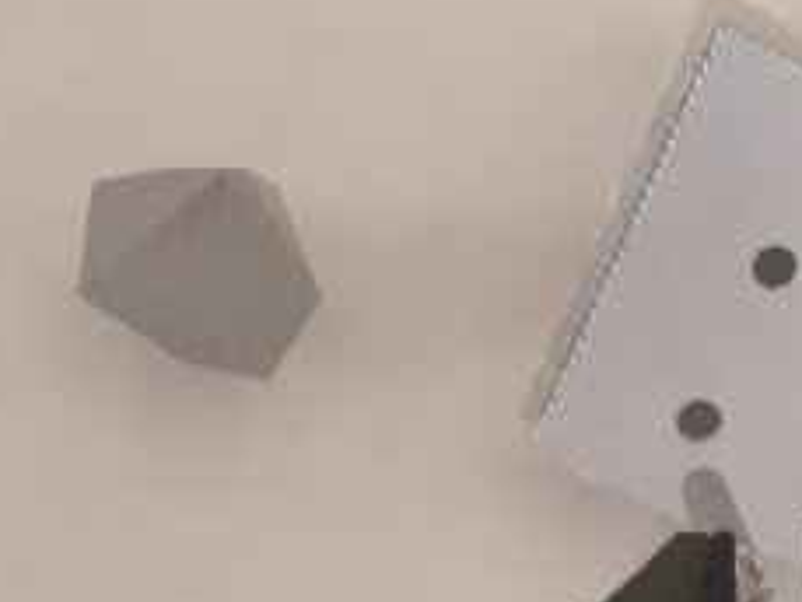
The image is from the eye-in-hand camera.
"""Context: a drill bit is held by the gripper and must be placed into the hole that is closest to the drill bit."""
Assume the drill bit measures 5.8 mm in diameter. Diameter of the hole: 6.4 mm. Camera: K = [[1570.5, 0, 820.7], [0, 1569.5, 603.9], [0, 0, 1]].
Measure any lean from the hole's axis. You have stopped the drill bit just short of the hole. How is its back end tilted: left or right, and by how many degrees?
Right, 4.9°
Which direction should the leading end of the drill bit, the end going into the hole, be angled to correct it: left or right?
right
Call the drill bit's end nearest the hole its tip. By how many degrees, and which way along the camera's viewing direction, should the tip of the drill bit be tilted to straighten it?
3.1° toward the camera
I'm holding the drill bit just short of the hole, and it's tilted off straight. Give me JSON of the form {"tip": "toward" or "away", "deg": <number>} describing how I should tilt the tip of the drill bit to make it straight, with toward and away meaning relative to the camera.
{"tip": "toward", "deg": 3.1}
